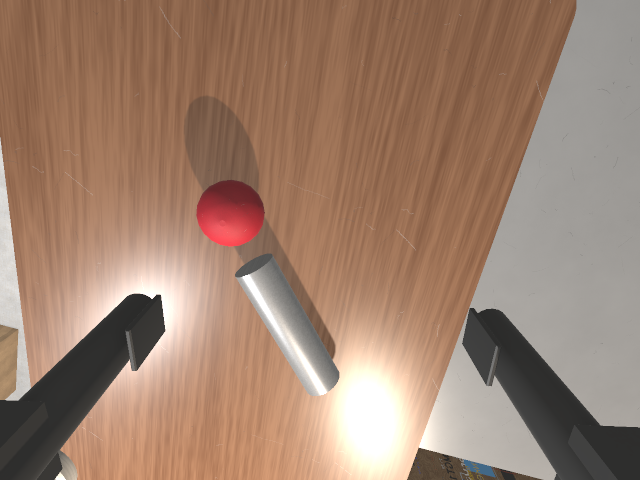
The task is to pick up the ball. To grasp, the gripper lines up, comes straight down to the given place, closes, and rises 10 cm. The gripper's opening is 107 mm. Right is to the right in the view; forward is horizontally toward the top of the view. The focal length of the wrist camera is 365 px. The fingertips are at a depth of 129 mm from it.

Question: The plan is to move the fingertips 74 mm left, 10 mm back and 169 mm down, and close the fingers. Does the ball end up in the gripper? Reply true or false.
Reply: true

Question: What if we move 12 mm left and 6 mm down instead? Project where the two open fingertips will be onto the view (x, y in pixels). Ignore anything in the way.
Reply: [138, 303] and [426, 316]

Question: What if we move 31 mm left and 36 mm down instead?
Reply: [129, 269] and [367, 280]
